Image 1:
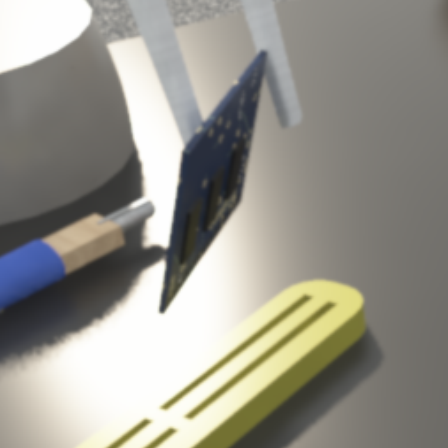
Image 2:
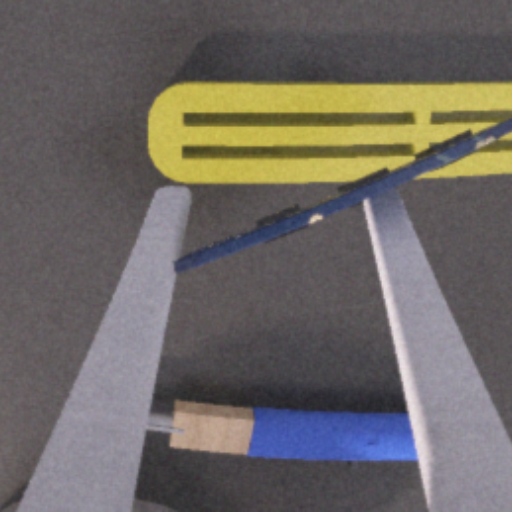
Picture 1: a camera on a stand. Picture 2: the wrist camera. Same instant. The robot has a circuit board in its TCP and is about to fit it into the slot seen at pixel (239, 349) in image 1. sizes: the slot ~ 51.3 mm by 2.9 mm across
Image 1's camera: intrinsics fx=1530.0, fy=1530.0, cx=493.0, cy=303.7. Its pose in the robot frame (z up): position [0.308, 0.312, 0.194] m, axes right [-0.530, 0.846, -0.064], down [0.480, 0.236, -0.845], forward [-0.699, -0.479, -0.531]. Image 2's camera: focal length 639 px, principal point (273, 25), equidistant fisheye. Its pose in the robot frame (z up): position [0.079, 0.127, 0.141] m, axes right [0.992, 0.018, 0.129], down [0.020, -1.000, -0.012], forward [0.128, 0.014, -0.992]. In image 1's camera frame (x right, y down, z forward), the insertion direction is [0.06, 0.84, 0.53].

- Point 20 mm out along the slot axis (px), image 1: (225, 273)
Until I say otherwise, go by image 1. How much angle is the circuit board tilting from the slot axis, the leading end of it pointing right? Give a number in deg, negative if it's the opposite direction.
-16
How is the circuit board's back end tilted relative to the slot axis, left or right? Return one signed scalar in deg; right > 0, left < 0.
16
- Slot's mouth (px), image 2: (302, 152)
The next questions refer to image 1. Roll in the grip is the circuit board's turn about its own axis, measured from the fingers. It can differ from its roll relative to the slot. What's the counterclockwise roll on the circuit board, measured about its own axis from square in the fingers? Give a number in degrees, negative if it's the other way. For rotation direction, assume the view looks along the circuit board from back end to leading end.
22
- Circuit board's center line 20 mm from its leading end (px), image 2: (350, 195)
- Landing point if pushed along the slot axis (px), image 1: (220, 349)
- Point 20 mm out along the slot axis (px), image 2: (320, 171)
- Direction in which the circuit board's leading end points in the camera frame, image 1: [-0.24, 0.80, 0.55]
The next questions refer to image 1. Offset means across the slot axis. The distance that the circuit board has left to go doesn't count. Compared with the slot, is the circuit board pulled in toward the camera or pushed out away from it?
Pushed out
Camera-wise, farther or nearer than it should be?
Farther
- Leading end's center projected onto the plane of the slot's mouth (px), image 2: (311, 169)
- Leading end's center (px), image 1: (201, 254)
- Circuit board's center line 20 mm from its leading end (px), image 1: (214, 175)
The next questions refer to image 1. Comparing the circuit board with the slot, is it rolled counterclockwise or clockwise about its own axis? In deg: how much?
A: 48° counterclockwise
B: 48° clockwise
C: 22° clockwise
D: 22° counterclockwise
D
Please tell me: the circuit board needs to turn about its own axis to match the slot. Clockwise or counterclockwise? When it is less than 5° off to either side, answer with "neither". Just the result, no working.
Clockwise
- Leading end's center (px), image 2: (337, 198)
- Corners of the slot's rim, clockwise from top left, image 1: (156, 408), (304, 293), (314, 296), (166, 411)
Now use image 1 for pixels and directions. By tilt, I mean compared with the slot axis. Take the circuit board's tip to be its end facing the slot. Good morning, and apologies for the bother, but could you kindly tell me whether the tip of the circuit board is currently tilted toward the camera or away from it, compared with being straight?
Away
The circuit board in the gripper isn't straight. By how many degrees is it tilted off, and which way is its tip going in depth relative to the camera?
7°, tip away from the camera
